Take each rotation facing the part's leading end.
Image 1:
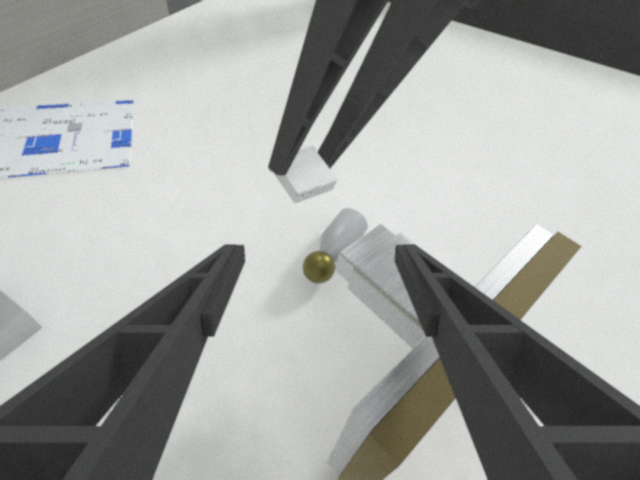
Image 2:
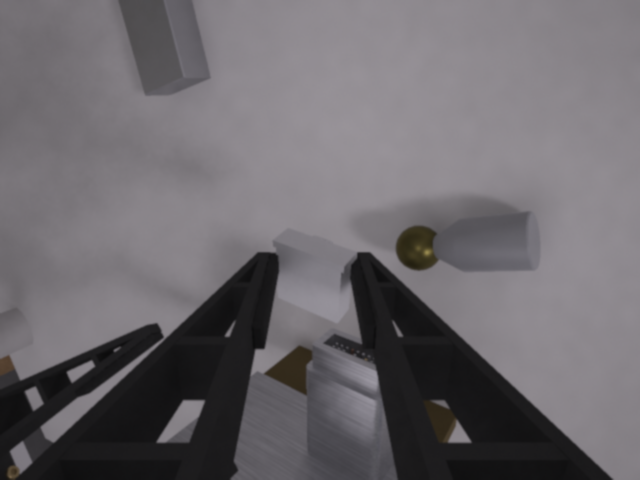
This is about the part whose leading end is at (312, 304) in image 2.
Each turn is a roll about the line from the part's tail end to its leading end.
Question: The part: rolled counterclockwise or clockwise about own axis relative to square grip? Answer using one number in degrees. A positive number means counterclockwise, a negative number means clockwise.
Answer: +31
